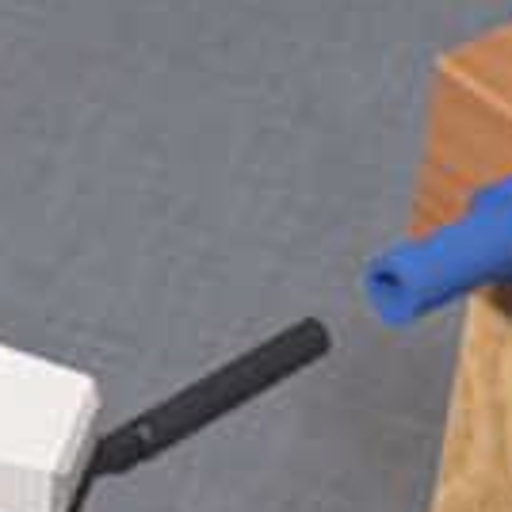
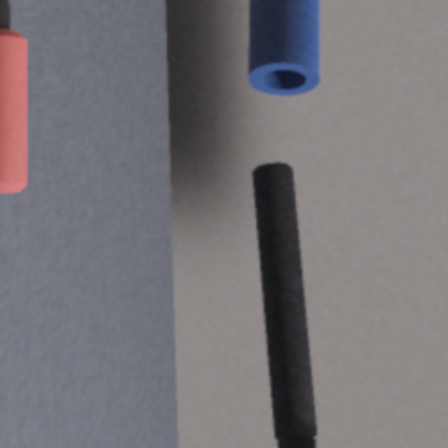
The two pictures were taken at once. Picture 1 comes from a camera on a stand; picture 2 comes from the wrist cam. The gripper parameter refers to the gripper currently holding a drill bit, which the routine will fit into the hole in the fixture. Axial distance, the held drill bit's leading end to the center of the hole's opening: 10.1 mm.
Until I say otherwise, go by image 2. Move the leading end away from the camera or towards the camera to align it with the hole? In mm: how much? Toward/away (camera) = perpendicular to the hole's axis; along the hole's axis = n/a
Towards, 0.1 mm
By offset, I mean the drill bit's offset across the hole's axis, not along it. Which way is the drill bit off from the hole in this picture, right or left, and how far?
Left, 1.2 mm
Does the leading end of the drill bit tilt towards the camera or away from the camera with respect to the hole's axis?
Towards
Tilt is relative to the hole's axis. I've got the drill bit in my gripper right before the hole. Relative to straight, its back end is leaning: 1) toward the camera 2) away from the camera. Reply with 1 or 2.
2
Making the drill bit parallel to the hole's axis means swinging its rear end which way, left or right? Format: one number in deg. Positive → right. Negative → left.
-6
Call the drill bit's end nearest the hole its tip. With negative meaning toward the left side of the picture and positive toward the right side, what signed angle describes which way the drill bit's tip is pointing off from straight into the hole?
-6°
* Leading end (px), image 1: [317, 335]
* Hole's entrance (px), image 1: [390, 291]
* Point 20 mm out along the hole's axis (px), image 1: [246, 361]
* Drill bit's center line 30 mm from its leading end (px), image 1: [124, 449]
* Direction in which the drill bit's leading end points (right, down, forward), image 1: [0.67, -0.31, 0.68]
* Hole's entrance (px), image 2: [284, 79]
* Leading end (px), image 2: [272, 166]
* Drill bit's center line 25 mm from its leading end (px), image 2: [293, 405]
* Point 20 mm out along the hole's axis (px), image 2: [282, 255]
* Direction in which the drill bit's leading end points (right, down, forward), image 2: [-0.09, -0.98, 0.18]
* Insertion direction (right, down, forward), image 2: [0.00, -0.95, 0.32]
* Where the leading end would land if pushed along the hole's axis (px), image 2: [273, 80]
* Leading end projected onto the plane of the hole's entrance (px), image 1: [388, 300]
